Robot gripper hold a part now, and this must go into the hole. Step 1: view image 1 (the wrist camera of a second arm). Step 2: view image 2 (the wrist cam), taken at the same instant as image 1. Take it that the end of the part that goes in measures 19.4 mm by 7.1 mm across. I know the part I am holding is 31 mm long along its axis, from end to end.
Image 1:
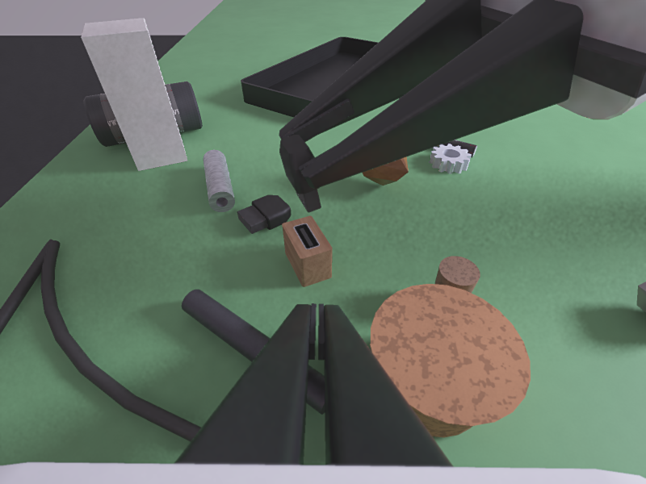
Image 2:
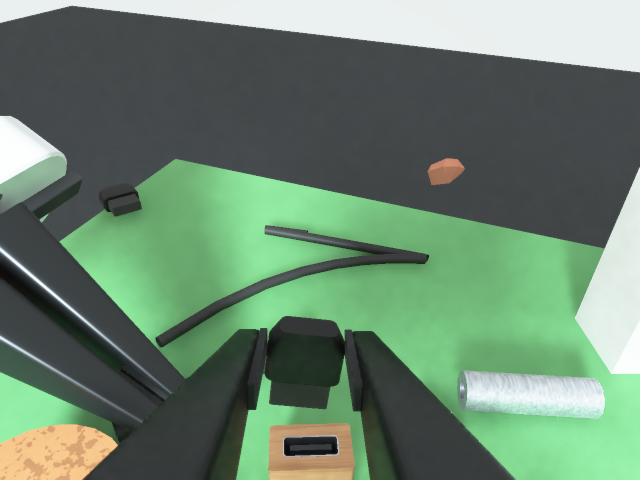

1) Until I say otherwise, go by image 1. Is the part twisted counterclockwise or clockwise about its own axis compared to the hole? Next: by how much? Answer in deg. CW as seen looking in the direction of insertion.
clockwise, 3°

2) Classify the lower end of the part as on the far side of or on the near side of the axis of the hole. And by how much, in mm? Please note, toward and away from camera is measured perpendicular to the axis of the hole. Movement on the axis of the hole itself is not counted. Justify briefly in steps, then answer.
Image 1: lower end at (308, 200), hole at (306, 235)
Image 2: lower end at (298, 399), hole at (310, 446)
Let g be the gap along the axis, d the offset away from image 1's camera, and s the offset to the right in image 1
s ≈ 2.1 mm
In image 1 it looks 17.2 mm out along the axis: 0.73 g + 0.68 d = 17.2
In image 2 it looks -4.9 mm across the axis (right is positive): 0.96 d - 0.27 s = -4.9
Solving: g = 27.8 mm, d = -4.5 mm
Answer: near side, 4.5 mm

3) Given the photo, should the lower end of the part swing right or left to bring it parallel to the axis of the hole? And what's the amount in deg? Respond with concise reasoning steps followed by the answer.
Lower end at (308, 200)
30 mm back along its center line: (294, 144)
If it were straight, that would be at (306, 145)
The difference has a component of 12.1 px left
At about 2.3 px/mm, that's 12.1 / 2.3 = 5.3 mm
Its top leans asin(5.3 / 30) = 10° that way, so its lower end points right
Answer: left, 10°

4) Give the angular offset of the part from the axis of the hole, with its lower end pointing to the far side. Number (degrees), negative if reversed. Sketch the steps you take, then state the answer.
Lower end at (308, 200)
30 mm back along its center line: (294, 144)
If it were straight, that would be at (306, 145)
The difference has a component of 1.9 px to the far side
At about 1.13 px/mm, that's 1.9 / 1.13 = 1.7 mm
Its top leans asin(1.7 / 30) = 3° that way, so its lower end points to the near side
Answer: -3
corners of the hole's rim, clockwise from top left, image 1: (293, 226), (306, 223), (319, 245), (306, 249)
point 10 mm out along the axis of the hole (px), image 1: (305, 222)
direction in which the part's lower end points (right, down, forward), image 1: [0.18, 0.74, 0.65]
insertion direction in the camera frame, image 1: [0.00, 0.72, 0.69]
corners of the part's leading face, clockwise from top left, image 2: (270, 389), (326, 394), (326, 410), (268, 404)
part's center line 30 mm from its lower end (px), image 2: (308, 327)
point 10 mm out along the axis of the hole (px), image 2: (311, 429)
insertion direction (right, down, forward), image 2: [-0.02, 0.82, 0.57]
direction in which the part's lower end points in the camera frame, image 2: [-0.13, 0.89, 0.44]
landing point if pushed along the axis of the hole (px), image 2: (297, 447)
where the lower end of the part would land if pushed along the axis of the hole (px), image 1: (310, 241)

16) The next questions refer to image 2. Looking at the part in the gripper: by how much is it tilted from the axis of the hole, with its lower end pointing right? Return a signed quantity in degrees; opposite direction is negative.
-6

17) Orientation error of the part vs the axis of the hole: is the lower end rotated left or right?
left
